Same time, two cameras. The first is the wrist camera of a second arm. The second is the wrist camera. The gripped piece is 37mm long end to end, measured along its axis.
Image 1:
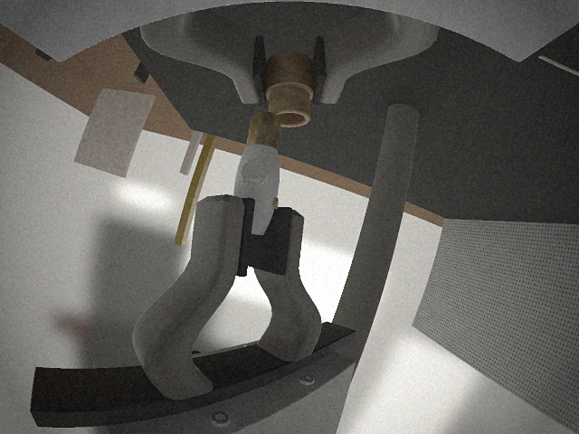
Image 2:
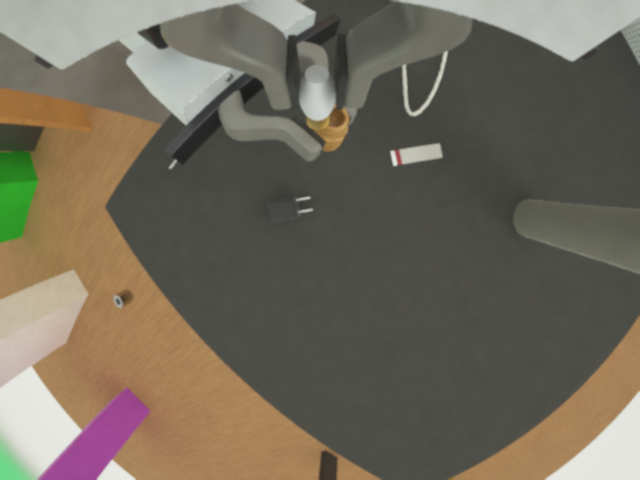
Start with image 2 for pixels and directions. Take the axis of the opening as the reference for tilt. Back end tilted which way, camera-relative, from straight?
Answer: Toward the camera.
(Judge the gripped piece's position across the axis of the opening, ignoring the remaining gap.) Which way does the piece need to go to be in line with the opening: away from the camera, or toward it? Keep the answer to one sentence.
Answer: It needs to go away from the camera.
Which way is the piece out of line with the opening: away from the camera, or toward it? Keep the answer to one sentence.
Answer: It is out of line toward the camera.
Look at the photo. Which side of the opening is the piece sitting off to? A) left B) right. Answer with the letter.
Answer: A
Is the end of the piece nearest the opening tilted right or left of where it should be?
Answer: right
